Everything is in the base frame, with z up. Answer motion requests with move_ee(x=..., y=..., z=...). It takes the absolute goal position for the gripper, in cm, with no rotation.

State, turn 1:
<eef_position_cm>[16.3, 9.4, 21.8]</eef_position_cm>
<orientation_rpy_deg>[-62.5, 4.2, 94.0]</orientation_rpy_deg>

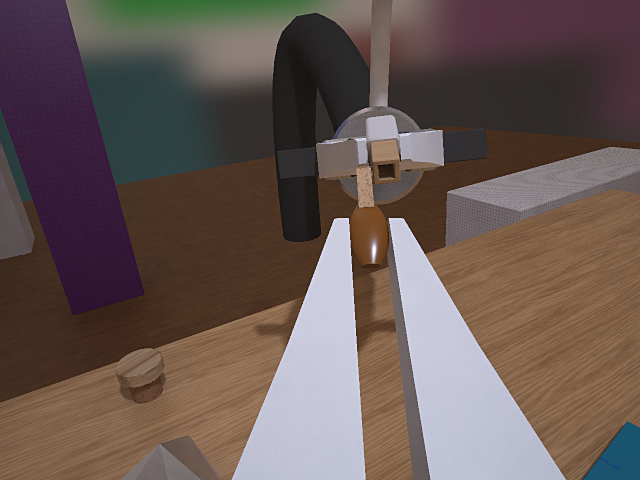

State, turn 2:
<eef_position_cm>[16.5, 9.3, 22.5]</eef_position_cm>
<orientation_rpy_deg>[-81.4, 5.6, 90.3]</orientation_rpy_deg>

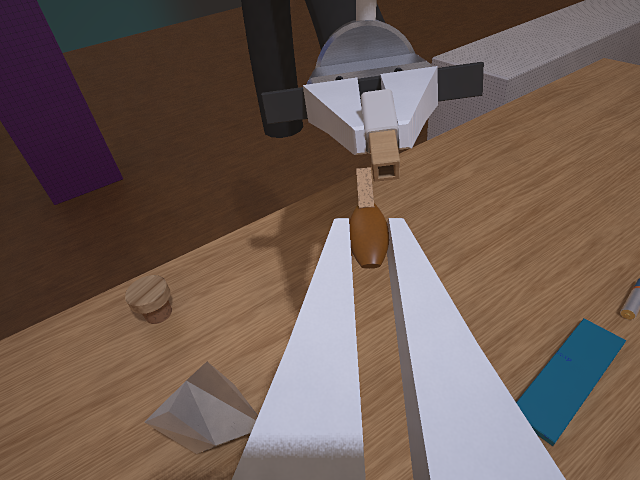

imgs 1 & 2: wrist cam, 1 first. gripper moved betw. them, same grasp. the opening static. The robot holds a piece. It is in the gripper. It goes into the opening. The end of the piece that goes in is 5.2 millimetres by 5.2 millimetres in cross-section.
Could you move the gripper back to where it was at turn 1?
move_ee(x=16.3, y=9.4, z=21.8)
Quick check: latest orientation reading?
[-81.4, 5.6, 90.3]
